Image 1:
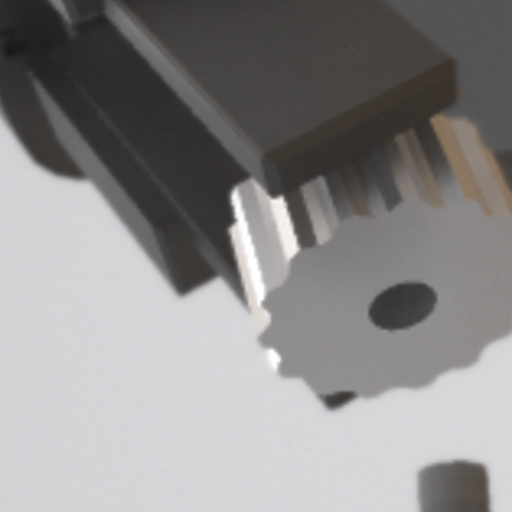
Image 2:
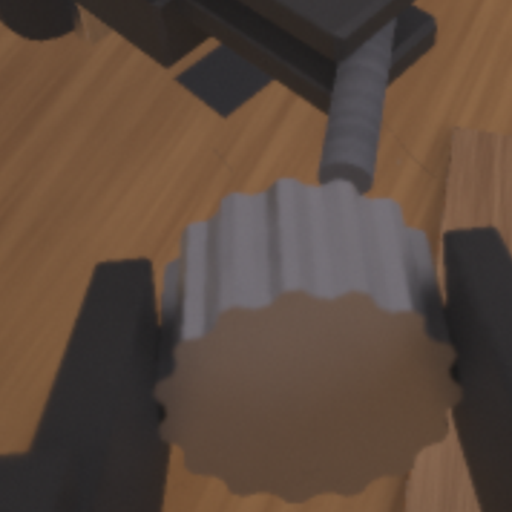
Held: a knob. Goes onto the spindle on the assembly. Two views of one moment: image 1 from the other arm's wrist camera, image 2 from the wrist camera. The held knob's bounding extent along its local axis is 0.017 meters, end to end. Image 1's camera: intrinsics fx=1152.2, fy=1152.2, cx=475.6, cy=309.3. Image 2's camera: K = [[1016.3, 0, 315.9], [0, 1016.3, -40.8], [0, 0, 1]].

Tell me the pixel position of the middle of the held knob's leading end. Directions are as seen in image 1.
x=402, y=306

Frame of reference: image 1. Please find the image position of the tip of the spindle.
x=452, y=471

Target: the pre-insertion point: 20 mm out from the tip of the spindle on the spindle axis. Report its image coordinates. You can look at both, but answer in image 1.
x=439, y=302

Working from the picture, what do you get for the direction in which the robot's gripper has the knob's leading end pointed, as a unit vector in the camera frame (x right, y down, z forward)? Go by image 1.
[0.31, 0.73, -0.61]

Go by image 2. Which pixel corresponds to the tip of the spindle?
x=345, y=180

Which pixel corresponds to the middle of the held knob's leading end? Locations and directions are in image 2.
x=300, y=284

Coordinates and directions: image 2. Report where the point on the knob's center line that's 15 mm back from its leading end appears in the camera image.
x=308, y=390

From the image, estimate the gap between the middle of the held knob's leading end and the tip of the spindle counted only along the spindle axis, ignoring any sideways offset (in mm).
19 mm

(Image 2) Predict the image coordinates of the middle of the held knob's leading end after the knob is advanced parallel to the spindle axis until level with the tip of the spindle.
x=323, y=159

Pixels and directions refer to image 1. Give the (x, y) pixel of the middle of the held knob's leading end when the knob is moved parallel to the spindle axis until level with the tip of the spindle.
x=412, y=467

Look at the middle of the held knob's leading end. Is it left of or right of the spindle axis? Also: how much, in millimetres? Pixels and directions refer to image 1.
left, 4 mm

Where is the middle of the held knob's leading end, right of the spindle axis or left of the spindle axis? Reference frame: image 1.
left

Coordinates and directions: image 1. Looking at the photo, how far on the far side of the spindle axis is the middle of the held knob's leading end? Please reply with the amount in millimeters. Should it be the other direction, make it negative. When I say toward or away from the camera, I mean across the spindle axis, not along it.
-3

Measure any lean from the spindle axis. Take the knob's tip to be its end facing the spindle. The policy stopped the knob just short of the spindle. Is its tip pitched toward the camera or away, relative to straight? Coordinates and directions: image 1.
Its tip is pitched toward the camera.

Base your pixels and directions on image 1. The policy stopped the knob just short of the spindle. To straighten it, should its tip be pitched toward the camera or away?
Its tip should be pitched away from the camera.

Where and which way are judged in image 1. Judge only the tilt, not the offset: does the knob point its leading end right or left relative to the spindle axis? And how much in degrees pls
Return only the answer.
right, 13°

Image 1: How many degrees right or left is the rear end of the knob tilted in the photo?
13° left.

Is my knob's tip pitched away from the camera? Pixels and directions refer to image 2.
Yes.

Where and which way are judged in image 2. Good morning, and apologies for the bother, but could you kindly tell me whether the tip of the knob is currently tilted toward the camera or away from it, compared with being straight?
Away
